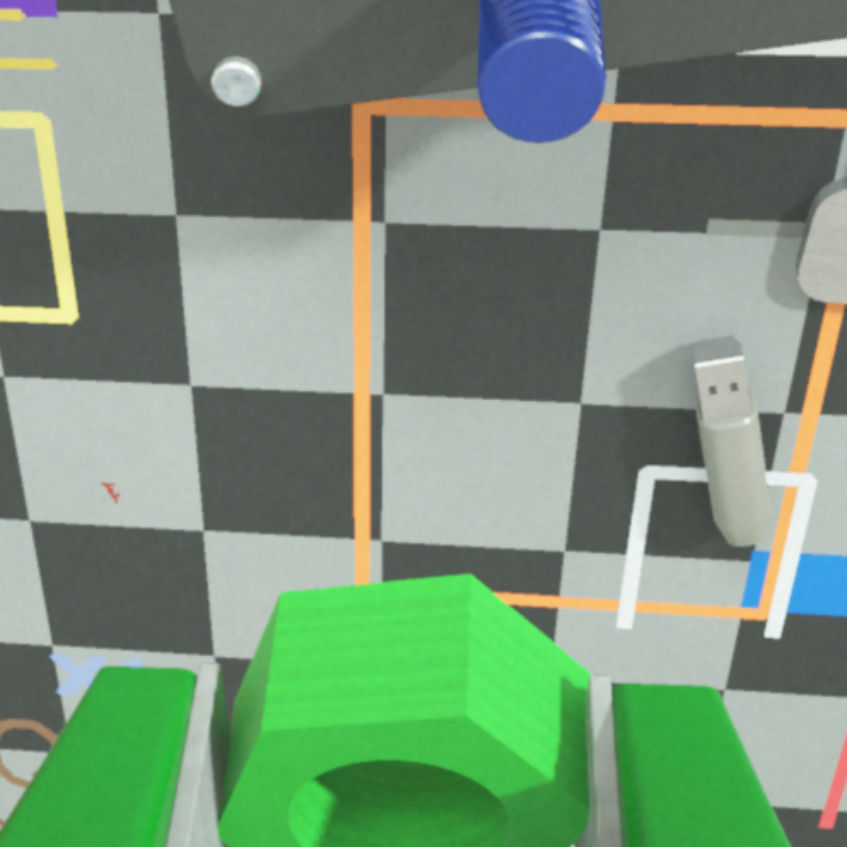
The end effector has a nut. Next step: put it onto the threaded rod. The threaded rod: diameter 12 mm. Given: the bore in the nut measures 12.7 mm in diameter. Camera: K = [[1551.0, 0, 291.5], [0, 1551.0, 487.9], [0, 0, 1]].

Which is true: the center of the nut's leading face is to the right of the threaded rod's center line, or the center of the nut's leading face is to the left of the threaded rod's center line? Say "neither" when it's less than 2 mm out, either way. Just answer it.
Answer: Left

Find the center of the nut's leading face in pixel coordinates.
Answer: (407, 683)

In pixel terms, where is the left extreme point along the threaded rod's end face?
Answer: (478, 91)

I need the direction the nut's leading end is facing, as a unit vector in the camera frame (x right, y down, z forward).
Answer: [0.10, -0.70, 0.70]

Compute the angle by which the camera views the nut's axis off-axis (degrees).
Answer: 52

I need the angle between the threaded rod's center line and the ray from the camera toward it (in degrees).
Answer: 30

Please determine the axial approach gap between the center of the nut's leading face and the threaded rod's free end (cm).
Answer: 6.92

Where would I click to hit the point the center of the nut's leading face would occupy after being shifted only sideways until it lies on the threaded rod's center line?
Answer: (556, 687)

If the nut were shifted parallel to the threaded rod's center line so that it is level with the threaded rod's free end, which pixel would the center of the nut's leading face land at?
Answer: (443, 93)
